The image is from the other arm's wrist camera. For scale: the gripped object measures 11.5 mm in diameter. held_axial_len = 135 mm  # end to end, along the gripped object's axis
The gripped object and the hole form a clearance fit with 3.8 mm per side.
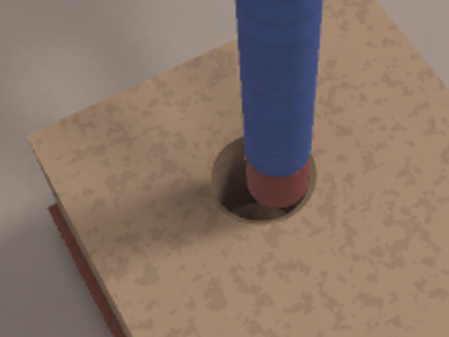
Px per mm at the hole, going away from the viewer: 4.6
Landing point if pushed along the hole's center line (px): (277, 190)
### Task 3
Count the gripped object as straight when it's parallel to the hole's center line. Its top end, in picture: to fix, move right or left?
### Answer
right
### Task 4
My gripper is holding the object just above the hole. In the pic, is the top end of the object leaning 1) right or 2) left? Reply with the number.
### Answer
2
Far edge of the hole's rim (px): (262, 130)
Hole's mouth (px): (260, 173)
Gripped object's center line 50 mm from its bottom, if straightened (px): (290, 12)
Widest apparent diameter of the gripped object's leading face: 51 px
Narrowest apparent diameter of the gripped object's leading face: 45 px
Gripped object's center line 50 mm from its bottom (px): (279, 14)
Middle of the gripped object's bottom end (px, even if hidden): (277, 182)
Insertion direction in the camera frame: [-0.03, 0.48, 0.88]
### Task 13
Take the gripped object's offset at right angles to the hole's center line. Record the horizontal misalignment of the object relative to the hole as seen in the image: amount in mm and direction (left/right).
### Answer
3.4 mm right
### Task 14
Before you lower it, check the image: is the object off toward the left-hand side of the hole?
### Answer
No
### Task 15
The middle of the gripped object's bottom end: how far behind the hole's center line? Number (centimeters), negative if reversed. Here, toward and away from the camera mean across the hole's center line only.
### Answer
-0.36
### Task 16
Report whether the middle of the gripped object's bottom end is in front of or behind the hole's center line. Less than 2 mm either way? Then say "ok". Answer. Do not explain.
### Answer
In front
